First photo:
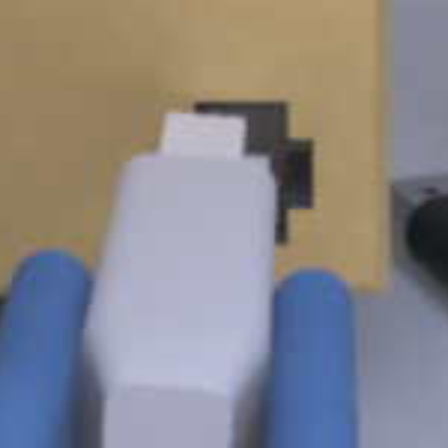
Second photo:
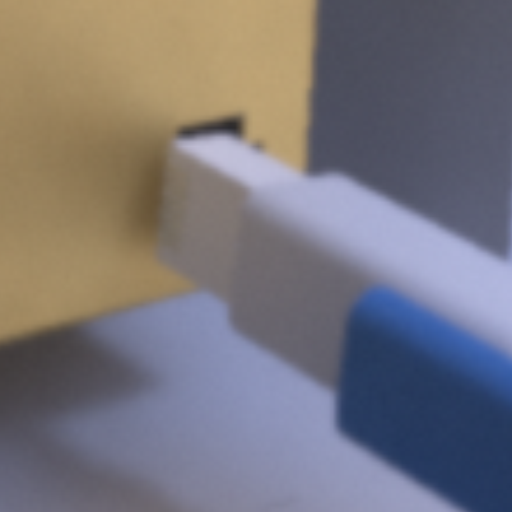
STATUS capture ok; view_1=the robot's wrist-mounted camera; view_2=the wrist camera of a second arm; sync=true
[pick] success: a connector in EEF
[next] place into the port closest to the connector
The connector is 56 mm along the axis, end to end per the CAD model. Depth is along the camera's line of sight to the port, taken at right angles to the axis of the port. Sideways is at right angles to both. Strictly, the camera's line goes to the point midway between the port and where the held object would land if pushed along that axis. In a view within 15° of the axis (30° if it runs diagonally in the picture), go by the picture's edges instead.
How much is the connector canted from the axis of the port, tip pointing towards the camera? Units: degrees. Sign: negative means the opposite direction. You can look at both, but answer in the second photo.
0
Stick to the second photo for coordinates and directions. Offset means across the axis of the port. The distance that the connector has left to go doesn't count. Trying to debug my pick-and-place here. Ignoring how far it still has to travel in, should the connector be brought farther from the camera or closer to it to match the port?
Farther
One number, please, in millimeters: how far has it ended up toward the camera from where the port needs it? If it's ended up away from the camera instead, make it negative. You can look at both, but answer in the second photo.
+2.8 mm
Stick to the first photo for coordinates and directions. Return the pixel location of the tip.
(202, 178)
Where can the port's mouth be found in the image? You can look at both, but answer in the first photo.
(241, 174)
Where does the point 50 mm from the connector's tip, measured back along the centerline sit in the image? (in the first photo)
(170, 416)
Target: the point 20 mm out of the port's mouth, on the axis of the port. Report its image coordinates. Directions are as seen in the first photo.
(235, 254)
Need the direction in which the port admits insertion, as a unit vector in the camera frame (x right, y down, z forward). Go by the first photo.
[-0.04, -0.35, 0.94]
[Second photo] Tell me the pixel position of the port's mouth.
(207, 184)
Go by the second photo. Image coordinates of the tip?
(190, 196)
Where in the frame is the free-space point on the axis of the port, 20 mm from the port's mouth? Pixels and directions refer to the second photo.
(337, 258)
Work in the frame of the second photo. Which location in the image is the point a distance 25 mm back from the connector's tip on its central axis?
(355, 291)
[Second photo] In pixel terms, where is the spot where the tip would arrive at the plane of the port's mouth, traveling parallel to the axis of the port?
(179, 189)
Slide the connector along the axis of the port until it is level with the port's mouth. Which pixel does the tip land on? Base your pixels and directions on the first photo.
(203, 172)
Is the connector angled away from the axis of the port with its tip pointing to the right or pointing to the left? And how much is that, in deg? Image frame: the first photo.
0°
